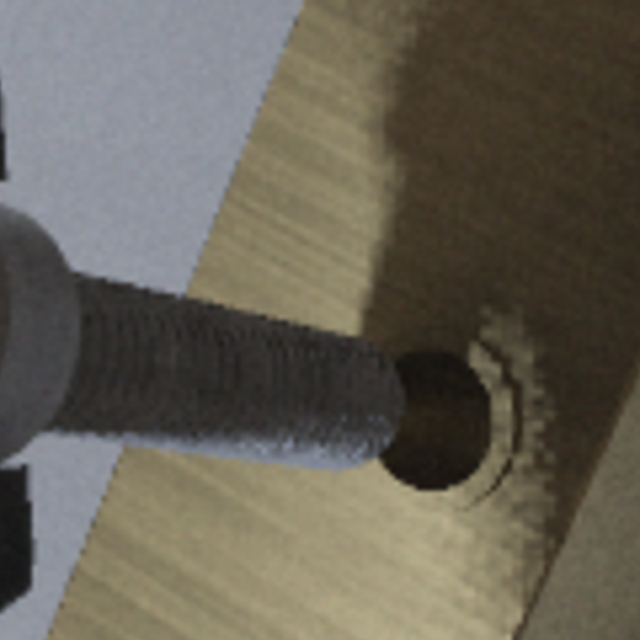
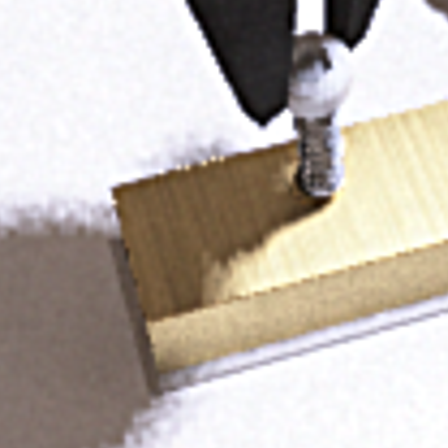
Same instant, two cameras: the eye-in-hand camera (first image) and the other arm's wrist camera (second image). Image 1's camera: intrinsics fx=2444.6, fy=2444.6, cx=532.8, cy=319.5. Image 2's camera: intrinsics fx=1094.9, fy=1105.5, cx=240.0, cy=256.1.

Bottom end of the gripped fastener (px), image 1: [345, 404]
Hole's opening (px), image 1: [429, 420]
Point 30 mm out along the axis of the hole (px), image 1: [211, 450]
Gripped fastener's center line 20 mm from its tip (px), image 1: [195, 377]
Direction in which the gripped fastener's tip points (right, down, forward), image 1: [0.42, 0.12, 0.90]
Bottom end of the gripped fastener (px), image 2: [323, 176]
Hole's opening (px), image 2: [316, 177]
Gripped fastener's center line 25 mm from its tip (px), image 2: [317, 127]
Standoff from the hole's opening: 6 mm
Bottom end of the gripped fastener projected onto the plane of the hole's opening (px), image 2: [321, 190]
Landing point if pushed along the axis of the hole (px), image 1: [387, 399]

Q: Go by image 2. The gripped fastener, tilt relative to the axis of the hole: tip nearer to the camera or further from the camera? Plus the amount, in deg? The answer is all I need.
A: 7° further

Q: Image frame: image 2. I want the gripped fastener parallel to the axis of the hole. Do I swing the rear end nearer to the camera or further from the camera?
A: Further

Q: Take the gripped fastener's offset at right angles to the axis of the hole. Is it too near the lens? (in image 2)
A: Yes

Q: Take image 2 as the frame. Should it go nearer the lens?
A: No

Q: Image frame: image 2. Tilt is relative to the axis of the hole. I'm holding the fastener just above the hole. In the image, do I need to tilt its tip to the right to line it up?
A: No

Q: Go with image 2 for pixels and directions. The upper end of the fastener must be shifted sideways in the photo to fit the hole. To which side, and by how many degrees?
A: Right, 5°

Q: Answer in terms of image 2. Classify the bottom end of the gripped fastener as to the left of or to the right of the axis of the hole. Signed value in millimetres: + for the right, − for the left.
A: 2

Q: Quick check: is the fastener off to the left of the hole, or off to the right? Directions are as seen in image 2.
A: It's off to the right.
